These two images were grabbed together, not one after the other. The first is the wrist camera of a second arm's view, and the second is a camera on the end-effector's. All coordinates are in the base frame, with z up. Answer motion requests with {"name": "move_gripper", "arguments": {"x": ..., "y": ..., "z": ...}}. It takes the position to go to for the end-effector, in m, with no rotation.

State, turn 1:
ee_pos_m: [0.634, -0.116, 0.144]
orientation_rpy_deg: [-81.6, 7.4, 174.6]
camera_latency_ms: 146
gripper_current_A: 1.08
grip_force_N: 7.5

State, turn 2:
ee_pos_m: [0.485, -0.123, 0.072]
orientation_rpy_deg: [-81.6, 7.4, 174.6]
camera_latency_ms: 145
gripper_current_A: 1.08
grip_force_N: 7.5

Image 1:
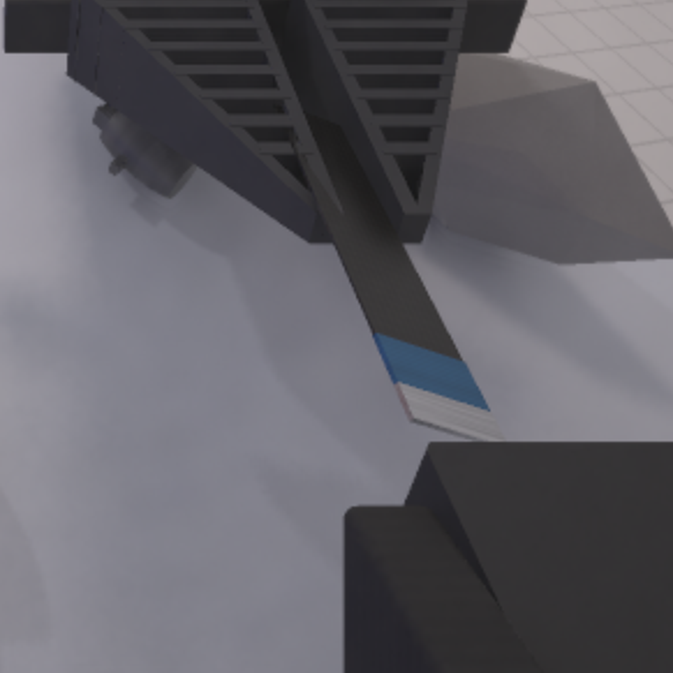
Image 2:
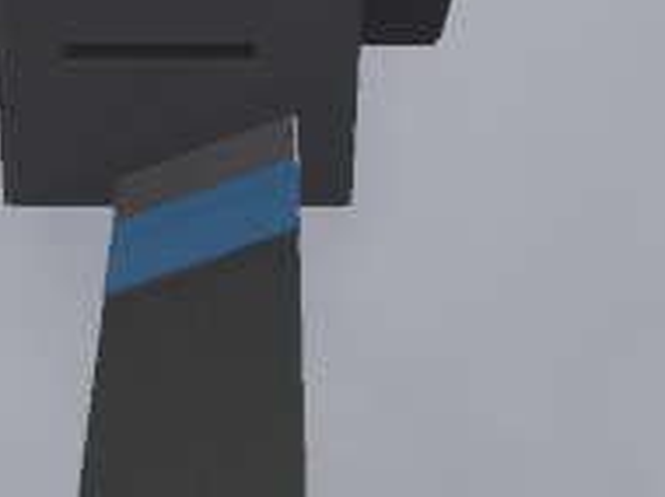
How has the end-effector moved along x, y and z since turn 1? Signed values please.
[-0.149, -0.007, -0.072]
